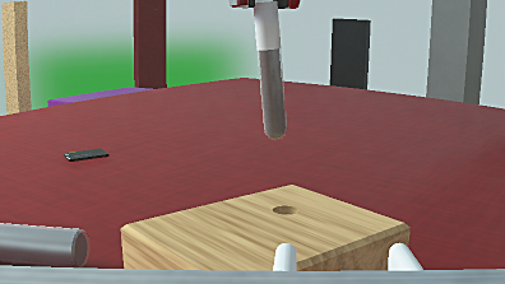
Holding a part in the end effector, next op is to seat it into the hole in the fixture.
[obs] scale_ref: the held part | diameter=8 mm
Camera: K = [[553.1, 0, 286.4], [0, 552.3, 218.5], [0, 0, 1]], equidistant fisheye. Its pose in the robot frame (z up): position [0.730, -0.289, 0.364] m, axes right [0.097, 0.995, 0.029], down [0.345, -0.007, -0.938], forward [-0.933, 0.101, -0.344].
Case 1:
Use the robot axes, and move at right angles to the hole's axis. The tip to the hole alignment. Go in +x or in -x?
+x
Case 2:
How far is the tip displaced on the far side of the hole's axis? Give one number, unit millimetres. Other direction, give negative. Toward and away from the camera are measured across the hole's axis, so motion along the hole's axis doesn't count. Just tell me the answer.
+9.3
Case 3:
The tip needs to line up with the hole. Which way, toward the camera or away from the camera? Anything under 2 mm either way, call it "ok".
Toward
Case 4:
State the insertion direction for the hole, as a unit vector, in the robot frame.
[0.00, 0.00, -1.00]
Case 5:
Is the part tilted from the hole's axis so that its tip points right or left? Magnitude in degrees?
Right, 6°
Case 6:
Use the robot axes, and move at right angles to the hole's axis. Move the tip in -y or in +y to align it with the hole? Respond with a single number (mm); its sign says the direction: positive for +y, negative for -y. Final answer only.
+2.9
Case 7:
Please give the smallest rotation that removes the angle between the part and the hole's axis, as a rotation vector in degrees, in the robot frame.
[-6, -2, 0]
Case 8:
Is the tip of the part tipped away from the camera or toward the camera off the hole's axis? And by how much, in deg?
Away, 2°
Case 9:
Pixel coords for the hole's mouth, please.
[285, 210]
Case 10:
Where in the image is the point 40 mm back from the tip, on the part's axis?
[267, 25]
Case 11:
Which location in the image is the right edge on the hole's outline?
[299, 210]
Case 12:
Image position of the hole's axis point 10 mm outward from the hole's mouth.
[286, 182]
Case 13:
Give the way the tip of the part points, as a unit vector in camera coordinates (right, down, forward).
[0.08, 0.92, 0.38]
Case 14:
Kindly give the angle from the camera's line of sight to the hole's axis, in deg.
71°
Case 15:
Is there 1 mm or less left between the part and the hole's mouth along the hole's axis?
No
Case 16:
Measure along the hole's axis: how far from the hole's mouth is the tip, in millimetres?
22.7 mm
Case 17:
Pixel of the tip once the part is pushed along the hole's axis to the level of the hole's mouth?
[275, 201]
